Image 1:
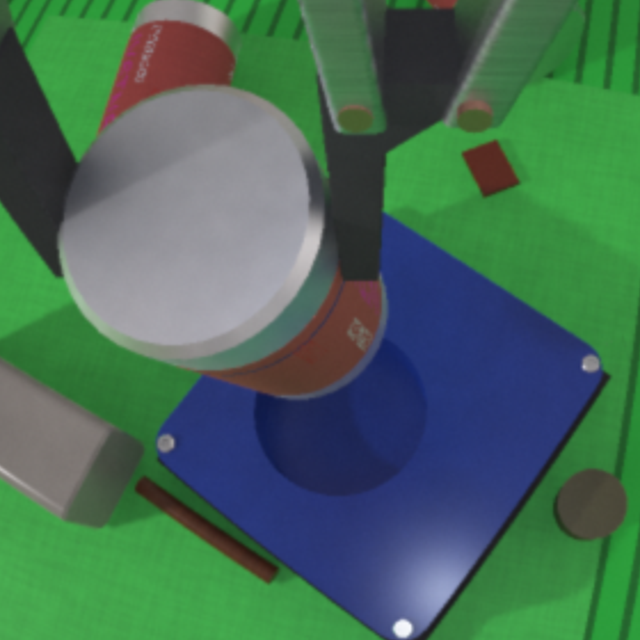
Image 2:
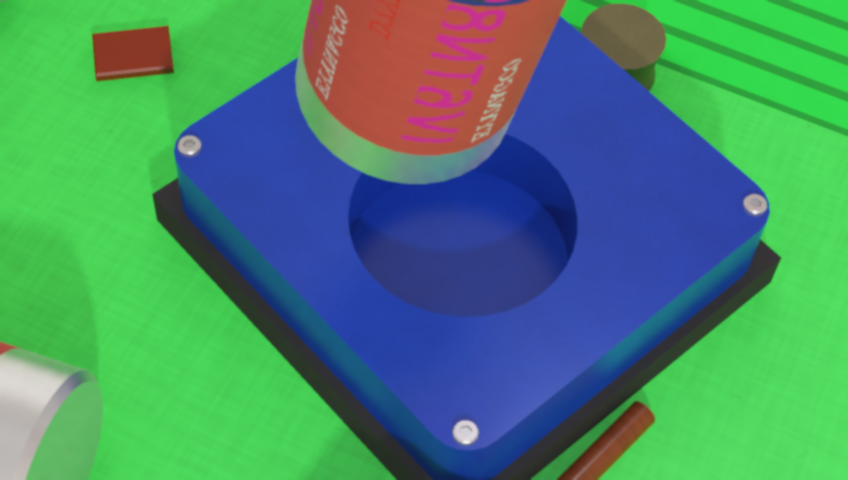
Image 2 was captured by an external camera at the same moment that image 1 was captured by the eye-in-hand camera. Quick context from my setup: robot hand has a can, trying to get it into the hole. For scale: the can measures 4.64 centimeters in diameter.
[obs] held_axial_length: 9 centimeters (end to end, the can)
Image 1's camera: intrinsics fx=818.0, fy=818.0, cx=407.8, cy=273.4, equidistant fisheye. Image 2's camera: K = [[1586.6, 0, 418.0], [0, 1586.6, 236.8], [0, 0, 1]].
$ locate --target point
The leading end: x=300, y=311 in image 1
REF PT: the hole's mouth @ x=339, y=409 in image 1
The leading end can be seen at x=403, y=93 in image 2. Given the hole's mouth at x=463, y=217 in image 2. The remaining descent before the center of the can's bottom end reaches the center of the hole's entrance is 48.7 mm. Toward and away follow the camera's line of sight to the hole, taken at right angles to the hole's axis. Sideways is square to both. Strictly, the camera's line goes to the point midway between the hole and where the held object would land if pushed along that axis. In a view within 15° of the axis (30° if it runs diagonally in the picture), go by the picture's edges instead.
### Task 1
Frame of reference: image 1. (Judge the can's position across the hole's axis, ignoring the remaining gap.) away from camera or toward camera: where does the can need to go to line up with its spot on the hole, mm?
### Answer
toward camera, 15.4 mm

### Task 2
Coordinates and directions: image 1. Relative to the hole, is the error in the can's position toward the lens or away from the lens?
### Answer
Away from the lens

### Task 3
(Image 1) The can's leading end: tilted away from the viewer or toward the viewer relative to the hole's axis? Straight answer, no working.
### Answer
away

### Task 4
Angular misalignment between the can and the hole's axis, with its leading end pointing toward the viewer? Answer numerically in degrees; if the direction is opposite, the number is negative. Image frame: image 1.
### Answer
-8

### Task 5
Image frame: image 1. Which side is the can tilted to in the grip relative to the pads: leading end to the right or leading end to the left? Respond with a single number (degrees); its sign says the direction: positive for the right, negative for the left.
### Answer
5

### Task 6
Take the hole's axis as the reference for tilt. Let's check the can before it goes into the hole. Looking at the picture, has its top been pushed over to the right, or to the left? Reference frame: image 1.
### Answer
Left
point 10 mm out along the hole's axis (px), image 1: x=335, y=401
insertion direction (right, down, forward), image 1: [0.04, 0.38, 0.92]
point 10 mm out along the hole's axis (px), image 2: x=465, y=193
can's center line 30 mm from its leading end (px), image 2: x=431, y=10
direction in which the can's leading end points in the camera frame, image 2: [-0.19, 0.46, 0.87]
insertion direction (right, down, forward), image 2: [-0.04, 0.54, 0.84]
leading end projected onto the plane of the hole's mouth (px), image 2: x=397, y=220
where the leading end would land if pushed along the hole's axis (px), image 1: x=326, y=363

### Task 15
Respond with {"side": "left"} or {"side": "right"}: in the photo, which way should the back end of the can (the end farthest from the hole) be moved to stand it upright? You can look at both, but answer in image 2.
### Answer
{"side": "left"}

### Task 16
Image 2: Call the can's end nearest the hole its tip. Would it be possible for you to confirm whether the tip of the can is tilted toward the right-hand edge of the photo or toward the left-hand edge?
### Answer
It is tilted toward the left-hand edge.

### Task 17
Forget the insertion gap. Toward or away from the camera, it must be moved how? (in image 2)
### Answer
Away from the camera
